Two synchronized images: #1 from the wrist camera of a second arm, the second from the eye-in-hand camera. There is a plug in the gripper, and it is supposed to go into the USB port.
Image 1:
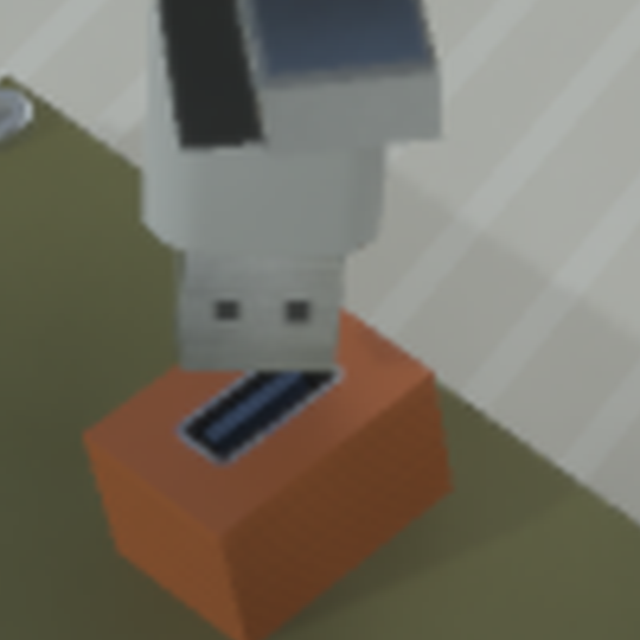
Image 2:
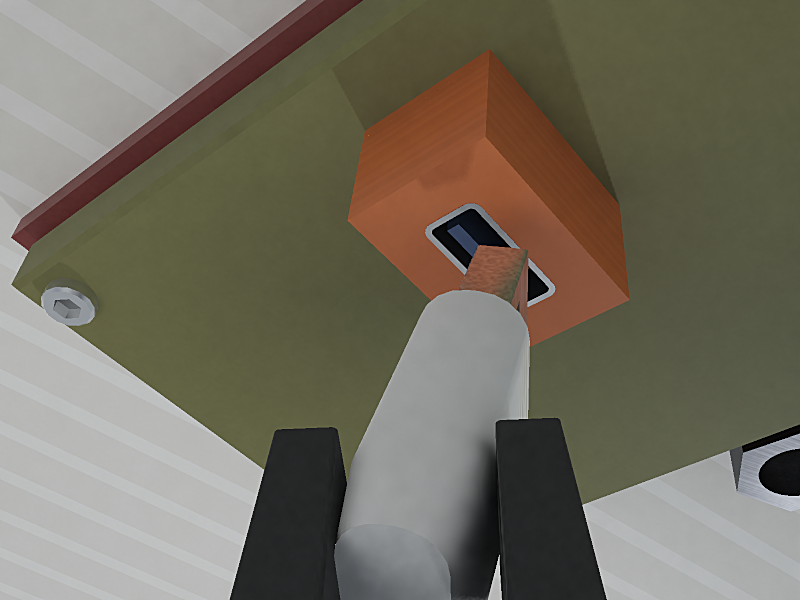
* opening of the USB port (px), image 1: [259, 402]
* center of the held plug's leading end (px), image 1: [254, 355]
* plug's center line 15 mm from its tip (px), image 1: [264, 190]
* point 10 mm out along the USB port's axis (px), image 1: [239, 313]
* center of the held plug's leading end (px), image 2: [502, 305]
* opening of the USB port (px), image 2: [491, 260]
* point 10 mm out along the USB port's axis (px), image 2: [488, 337]
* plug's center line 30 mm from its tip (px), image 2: [419, 541]
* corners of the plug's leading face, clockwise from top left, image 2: [477, 243], [529, 247], [526, 364], [477, 359]
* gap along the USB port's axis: 7 mm
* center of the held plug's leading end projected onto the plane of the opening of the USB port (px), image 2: [503, 257]
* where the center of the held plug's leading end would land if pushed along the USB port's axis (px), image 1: [267, 411]
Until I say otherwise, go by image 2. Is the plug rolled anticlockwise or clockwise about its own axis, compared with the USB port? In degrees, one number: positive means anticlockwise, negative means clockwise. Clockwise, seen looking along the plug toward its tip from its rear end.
-35
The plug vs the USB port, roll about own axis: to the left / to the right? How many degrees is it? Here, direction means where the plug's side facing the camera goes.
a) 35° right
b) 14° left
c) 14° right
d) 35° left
a
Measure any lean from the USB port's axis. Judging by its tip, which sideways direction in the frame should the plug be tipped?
Left
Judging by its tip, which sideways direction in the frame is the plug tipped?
Right
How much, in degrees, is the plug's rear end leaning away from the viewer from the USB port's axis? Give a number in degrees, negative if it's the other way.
-13
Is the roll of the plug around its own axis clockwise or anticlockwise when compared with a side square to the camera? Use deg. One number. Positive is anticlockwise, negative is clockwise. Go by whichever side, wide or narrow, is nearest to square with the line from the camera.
16
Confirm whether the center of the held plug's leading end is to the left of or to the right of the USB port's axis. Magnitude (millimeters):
right, 1 mm
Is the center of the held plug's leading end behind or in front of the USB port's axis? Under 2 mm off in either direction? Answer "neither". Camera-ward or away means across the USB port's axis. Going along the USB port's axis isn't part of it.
neither
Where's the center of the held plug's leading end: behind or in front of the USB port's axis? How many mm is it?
in front, 1 mm
